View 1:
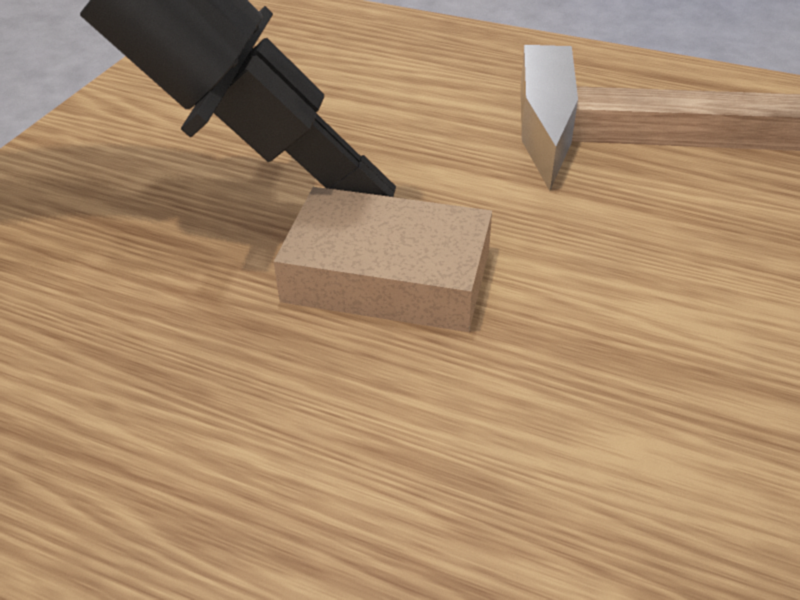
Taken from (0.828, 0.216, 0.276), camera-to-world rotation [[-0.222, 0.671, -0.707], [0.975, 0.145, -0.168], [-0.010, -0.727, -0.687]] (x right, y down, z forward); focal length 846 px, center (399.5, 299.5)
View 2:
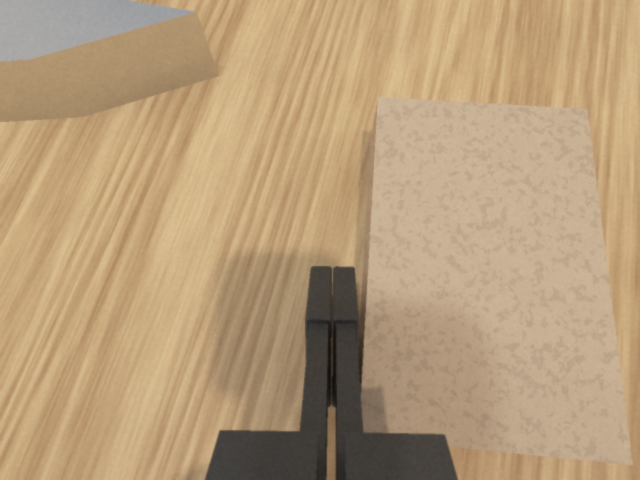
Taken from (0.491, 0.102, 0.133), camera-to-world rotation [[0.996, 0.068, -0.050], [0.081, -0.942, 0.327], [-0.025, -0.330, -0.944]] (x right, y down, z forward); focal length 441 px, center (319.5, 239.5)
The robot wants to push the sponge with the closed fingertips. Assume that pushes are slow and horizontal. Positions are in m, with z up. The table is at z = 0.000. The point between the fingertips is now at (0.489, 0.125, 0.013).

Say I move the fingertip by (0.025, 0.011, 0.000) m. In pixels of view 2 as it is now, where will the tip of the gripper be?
(424, 275)

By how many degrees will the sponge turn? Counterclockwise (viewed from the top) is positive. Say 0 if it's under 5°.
0

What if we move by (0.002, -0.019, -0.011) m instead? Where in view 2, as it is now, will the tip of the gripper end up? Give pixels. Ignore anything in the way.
(334, 380)
